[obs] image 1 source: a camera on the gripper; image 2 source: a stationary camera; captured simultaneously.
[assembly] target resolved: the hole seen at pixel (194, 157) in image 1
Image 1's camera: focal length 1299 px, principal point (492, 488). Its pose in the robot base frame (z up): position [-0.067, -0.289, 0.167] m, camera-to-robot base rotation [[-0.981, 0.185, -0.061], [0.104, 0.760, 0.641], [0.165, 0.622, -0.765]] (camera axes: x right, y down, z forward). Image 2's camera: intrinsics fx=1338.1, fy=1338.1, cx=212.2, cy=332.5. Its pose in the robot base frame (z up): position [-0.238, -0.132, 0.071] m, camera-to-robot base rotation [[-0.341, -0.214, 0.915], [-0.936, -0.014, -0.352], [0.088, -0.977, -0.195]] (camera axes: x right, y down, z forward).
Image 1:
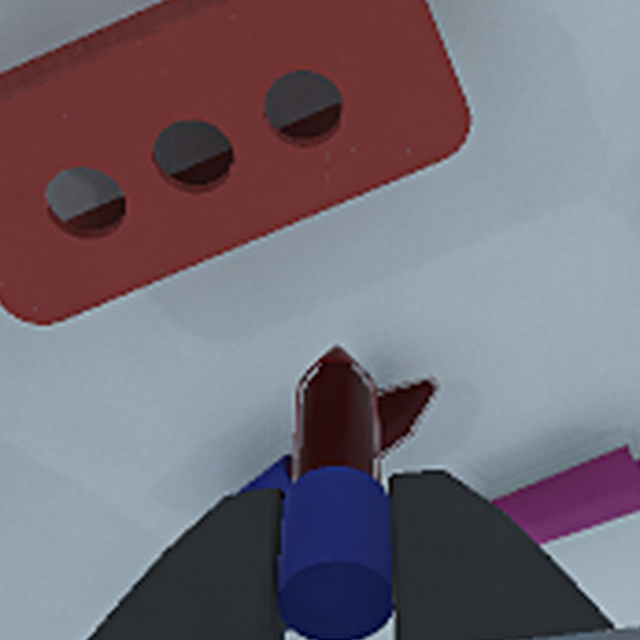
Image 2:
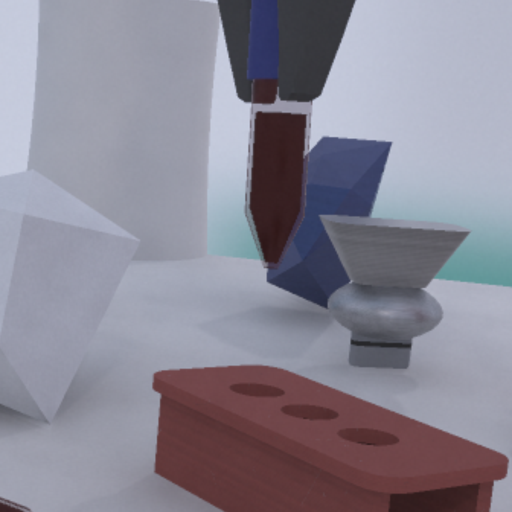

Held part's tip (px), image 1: (337, 354)
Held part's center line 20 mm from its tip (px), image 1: (337, 465)
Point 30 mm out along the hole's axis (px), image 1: (191, 283)
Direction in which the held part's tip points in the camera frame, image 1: [-0.09, -0.64, 0.77]
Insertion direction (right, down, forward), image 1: [-0.17, -0.62, 0.77]
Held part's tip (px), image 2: (270, 268)
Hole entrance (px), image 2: (309, 412)
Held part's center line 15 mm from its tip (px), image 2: (277, 163)
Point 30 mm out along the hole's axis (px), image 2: (329, 227)
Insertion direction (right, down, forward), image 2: [-0.09, 0.98, 0.20]
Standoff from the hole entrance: 25 mm
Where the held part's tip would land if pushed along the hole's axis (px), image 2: (254, 435)
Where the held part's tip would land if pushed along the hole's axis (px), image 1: (322, 246)
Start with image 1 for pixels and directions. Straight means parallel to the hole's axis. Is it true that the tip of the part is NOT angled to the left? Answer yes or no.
yes
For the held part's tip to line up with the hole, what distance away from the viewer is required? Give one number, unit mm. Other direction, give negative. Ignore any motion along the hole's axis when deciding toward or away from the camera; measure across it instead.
-12
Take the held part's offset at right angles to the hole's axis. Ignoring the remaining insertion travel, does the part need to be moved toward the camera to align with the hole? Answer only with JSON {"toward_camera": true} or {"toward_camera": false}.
{"toward_camera": true}
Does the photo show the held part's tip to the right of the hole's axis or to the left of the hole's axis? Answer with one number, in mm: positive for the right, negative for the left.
15
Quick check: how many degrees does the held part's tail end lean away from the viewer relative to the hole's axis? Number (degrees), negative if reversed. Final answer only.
0.9
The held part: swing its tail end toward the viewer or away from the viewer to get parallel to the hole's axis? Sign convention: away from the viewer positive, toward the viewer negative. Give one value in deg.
-0.9
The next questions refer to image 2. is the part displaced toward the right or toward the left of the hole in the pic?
toward the left
